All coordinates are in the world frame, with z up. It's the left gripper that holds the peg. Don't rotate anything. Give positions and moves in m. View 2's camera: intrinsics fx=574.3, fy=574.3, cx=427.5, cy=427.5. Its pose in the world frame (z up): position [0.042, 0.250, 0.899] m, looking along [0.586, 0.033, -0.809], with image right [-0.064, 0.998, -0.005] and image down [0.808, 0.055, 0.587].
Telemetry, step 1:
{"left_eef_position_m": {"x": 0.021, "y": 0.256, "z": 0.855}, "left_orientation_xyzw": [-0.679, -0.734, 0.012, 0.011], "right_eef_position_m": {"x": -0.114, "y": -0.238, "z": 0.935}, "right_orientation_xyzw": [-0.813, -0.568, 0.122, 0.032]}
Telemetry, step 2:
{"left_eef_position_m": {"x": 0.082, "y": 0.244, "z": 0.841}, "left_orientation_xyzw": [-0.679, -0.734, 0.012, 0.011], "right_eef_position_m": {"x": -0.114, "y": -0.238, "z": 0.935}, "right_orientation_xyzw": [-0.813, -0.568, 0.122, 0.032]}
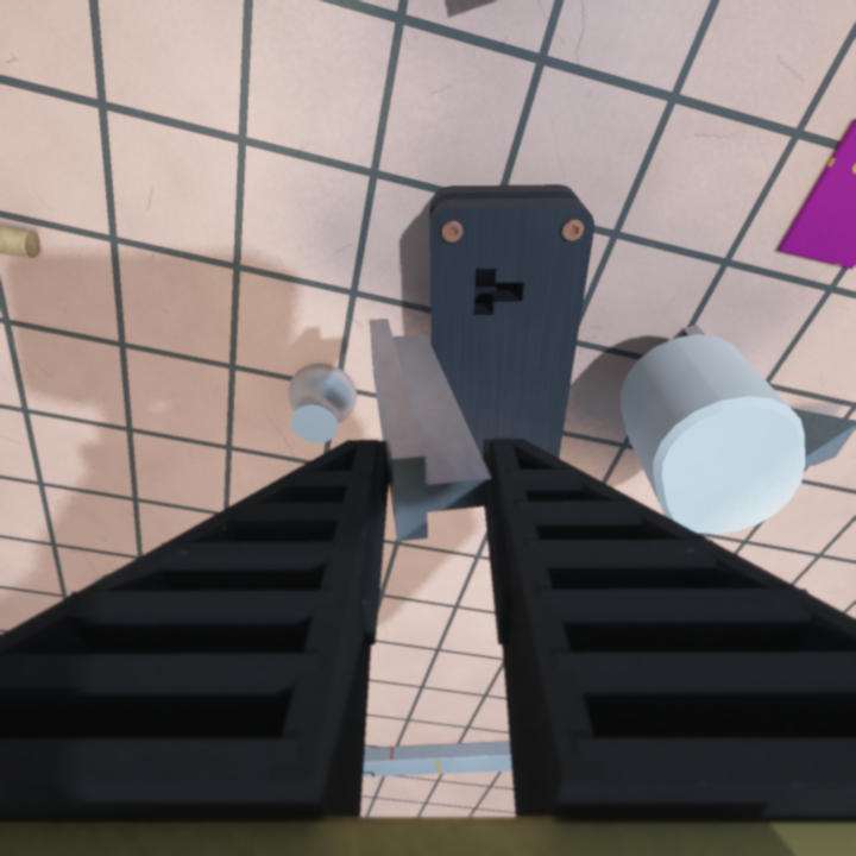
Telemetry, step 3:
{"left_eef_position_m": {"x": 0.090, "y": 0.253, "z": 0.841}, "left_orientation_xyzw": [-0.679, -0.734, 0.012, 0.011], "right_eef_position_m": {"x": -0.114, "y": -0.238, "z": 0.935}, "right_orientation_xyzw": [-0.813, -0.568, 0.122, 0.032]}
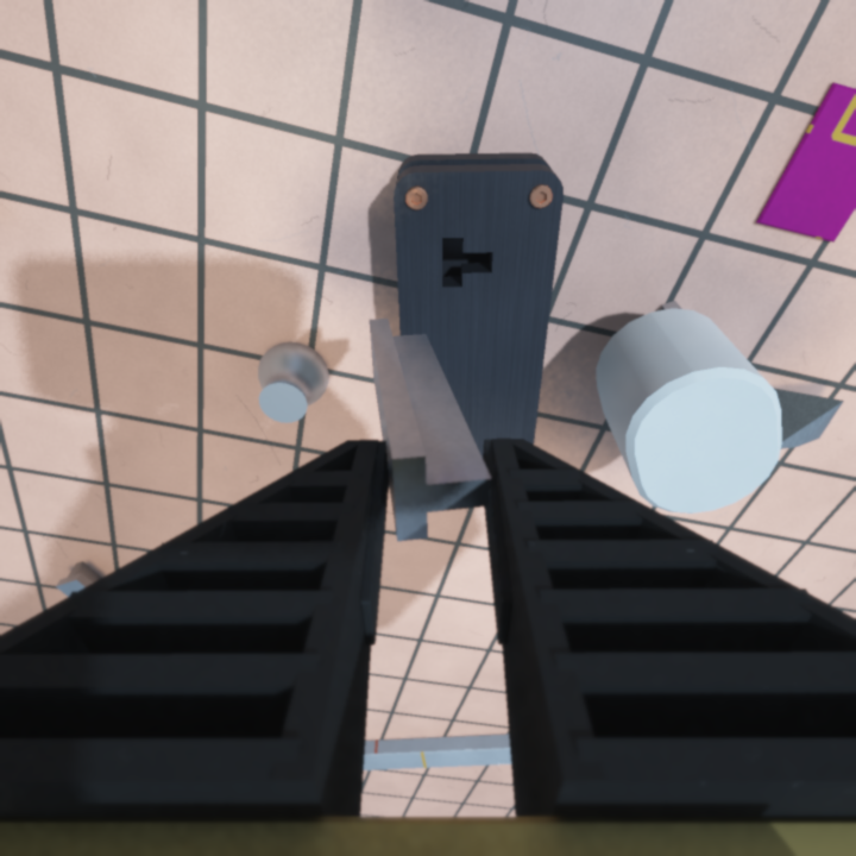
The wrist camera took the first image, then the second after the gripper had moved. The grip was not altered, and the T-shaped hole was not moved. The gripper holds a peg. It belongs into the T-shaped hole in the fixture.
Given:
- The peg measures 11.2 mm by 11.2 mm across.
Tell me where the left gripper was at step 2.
{"x": 0.082, "y": 0.244, "z": 0.841}

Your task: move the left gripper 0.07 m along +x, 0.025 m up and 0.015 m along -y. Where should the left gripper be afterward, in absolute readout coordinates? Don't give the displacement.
{"x": 0.160, "y": 0.238, "z": 0.866}
